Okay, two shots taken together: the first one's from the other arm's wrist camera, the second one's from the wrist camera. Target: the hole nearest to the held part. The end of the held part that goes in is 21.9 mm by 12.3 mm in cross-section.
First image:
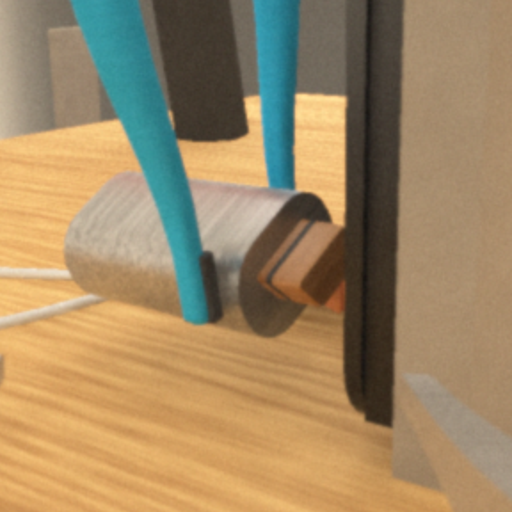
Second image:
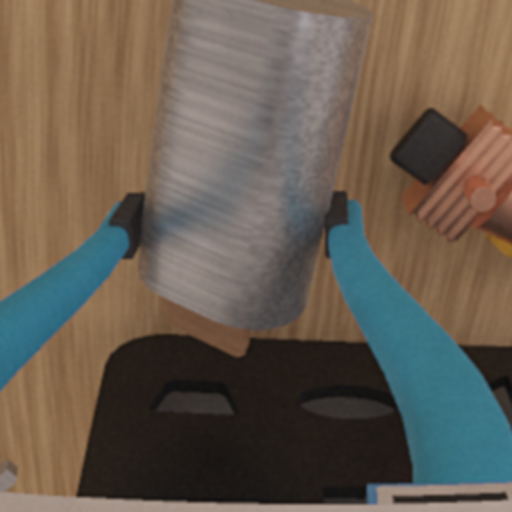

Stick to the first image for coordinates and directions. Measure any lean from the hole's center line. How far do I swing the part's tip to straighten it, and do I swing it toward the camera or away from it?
6°, away from the camera

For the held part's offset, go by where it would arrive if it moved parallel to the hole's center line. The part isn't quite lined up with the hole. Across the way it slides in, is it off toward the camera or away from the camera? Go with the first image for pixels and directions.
away

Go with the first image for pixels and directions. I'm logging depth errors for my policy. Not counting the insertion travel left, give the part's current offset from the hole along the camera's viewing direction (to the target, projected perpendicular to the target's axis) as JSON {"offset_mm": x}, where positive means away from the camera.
{"offset_mm": 4.0}

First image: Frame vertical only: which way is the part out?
Toward the top

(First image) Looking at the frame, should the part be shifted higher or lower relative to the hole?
Lower

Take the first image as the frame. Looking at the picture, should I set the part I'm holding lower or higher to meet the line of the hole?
lower
